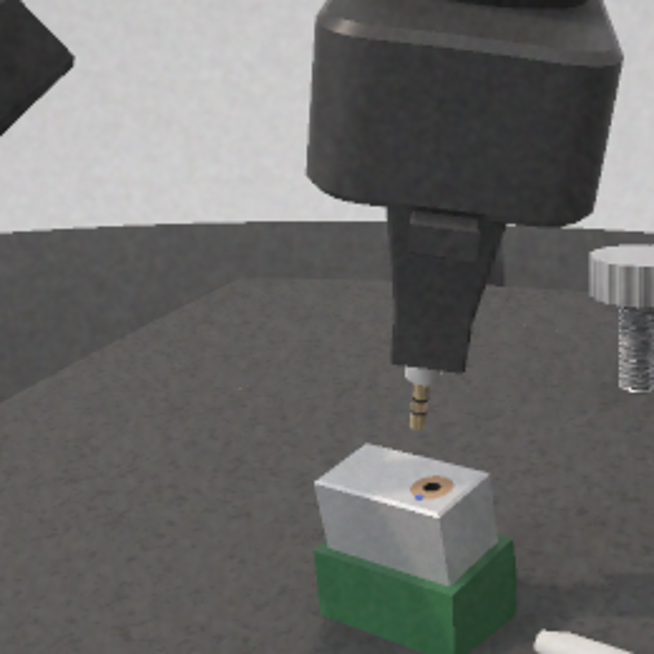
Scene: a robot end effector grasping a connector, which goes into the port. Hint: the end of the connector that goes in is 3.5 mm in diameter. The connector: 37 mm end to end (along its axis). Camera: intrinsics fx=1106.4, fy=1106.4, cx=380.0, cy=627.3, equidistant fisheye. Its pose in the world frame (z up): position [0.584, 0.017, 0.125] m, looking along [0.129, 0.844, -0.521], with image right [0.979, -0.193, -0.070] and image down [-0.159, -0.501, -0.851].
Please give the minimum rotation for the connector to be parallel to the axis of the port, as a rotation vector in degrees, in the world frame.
[-10, -12, -2]

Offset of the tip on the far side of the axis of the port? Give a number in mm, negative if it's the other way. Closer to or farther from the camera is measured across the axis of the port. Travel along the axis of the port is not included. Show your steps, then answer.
Tip at [416, 427], port at [432, 487]
Gap along the axis ≈ 11.6 mm
Pushed straight in, it lands at [423, 471]
Its miss has a component of 17.2 px away from the camera
Scale that way ≈ 2.19 px/mm
Offset = 17.2 / 2.19 = 7.9 mm
Answer: 7.9

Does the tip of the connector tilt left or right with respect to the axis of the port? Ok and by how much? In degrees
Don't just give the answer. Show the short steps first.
Tip at [416, 427]
10 mm back along its center line: [421, 390]
If it were straight, that would be at [410, 388]
The difference has a component of 10.5 px right
At about 4.52 px/mm, that's 10.5 / 4.52 = 2.3 mm
Its tail end leans asin(2.3 / 10) = 13° that way, so its tip points left
Answer: Left, 13°

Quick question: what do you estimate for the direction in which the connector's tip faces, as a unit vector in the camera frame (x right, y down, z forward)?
[-0.08, 0.70, 0.71]

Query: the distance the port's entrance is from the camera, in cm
25.0 cm

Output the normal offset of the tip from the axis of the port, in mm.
8.0 mm
